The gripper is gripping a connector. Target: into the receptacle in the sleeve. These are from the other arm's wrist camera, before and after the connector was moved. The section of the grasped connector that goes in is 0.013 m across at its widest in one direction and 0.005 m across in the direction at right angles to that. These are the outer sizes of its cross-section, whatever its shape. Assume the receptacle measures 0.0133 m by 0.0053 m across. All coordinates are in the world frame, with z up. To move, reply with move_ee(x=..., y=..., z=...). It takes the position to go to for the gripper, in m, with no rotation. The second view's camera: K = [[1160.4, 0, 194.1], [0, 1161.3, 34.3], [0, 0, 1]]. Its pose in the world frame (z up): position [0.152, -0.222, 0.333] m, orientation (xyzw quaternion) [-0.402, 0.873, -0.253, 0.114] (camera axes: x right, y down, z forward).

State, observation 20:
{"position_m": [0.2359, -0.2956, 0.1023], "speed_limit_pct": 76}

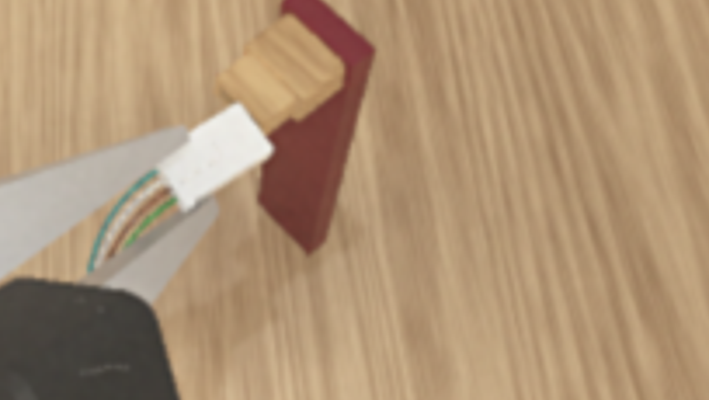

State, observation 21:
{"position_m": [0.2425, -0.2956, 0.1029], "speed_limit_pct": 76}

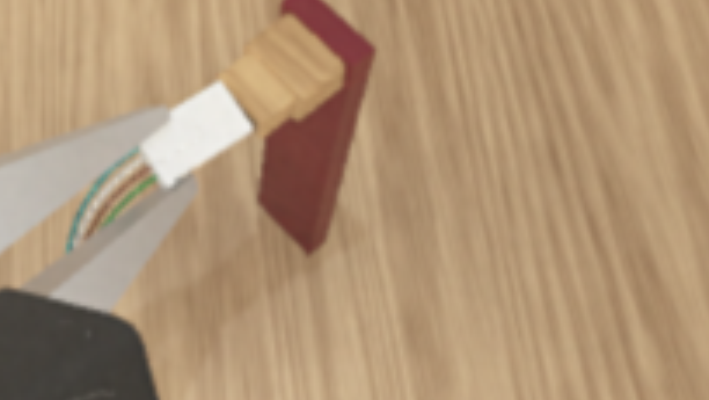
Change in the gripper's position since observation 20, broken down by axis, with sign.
[0.0066, 0.0000, 0.0006]

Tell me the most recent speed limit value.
76%
